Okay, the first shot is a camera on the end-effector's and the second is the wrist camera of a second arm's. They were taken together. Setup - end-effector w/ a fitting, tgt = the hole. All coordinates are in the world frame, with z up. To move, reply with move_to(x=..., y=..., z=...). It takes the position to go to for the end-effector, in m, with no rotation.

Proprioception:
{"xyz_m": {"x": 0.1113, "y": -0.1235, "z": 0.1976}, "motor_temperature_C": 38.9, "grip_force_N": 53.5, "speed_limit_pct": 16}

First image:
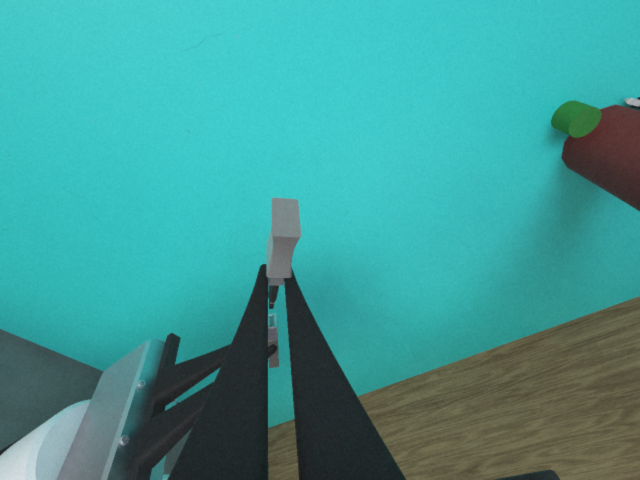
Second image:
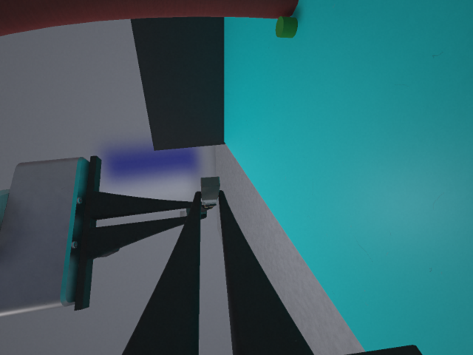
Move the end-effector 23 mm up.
move_to(x=0.1113, y=-0.1235, z=0.2206)
